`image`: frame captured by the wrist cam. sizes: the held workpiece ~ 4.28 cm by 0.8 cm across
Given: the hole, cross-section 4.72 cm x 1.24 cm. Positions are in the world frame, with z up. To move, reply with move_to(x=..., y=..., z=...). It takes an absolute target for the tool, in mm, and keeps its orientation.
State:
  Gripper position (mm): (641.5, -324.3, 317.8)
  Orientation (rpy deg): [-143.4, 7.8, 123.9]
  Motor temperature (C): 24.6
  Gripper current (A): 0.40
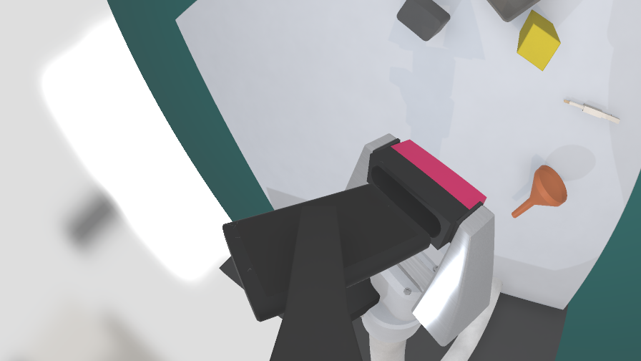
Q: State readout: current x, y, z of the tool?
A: (641.5, -324.3, 317.8)

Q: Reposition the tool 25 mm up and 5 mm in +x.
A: move_to(x=646.5, y=-324.3, z=342.8)
